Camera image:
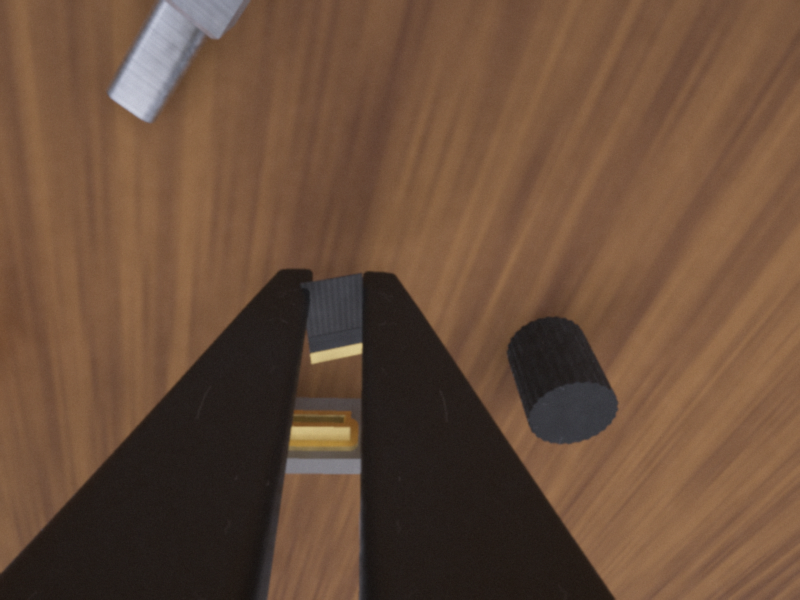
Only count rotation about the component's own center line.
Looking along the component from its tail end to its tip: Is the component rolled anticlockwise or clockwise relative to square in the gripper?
Anticlockwise
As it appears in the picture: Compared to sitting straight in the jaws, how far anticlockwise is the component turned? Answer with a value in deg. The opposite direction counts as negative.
14.4
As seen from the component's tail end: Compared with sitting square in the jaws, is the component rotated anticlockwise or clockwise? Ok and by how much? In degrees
Anticlockwise, 14.4 deg
